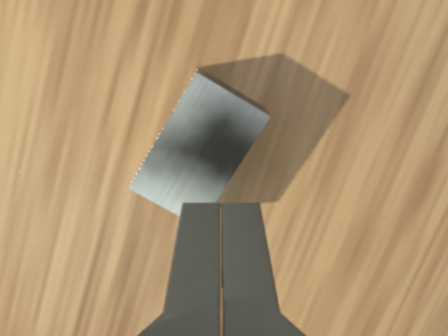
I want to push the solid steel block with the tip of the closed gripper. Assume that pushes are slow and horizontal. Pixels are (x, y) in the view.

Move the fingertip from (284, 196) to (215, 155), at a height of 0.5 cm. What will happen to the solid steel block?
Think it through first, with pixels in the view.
In the view, it goes mostly left.
The center of mass is at (198, 147).
The push's line passes through the center of mass.
Pushing left, through the center of mass, slides it with almost no turn.
Answer: It slides along with almost no turn.
